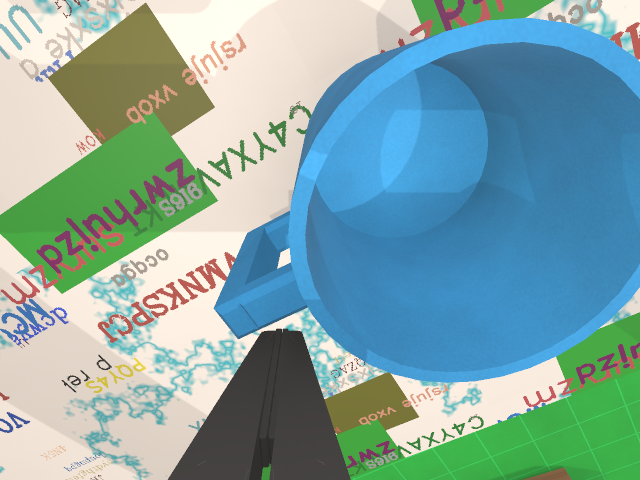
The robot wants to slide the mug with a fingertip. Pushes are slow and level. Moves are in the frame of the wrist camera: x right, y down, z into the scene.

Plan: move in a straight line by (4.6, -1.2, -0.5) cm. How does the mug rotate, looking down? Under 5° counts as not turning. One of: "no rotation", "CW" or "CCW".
CCW
